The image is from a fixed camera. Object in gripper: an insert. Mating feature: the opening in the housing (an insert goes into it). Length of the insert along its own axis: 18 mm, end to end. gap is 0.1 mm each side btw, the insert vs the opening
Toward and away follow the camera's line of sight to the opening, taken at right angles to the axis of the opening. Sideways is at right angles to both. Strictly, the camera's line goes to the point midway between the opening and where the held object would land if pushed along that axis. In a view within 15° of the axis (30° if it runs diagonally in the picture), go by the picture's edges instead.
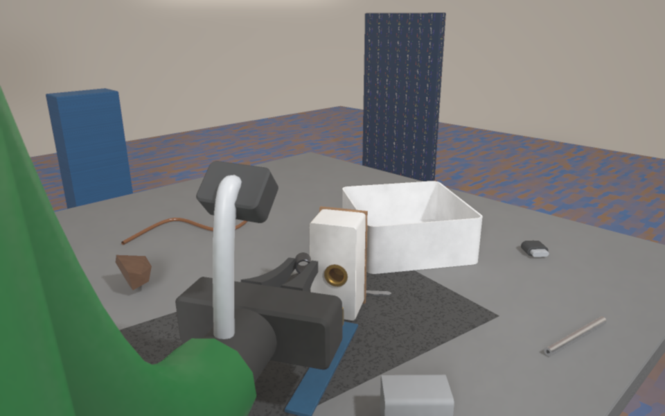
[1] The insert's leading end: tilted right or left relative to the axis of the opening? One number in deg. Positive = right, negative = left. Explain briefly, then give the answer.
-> Leading end at [302, 259]
10 mm back along its center line: [303, 264]
If it were straight, that would be at [299, 264]
The difference has a component of 2.9 px right
At about 1.01 px/mm, that's 2.9 / 1.01 = 2.9 mm
Its tail end leans asin(2.9 / 10) = 17° that way, so its leading end points left
=> -17
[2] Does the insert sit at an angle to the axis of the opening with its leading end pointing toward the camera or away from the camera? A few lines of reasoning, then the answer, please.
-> Leading end at [302, 259]
10 mm back along its center line: [303, 264]
If it were straight, that would be at [299, 264]
The difference has a component of 1.9 px toward the camera
At about 0.86 px/mm, that's 1.9 / 0.86 = 2.2 mm
Its tail end leans asin(2.2 / 10) = 13° that way, so its leading end points away from the camera
=> away
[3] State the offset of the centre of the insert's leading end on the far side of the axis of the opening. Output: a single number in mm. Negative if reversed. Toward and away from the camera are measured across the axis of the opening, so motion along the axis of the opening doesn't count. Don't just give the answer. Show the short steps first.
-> Leading end at [302, 259], opening at [335, 275]
Gap along the axis ≈ 15.4 mm
Pushed straight in, it lands at [307, 253]
Its miss has a component of 2.5 px toward the camera
Scale that way ≈ 0.83 px/mm
Offset = 2.5 / 0.83 = 3.0 mm
=> -3.0
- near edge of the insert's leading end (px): [306, 253]
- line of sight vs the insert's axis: 24°
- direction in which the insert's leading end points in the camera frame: [-0.09, -0.31, 0.95]
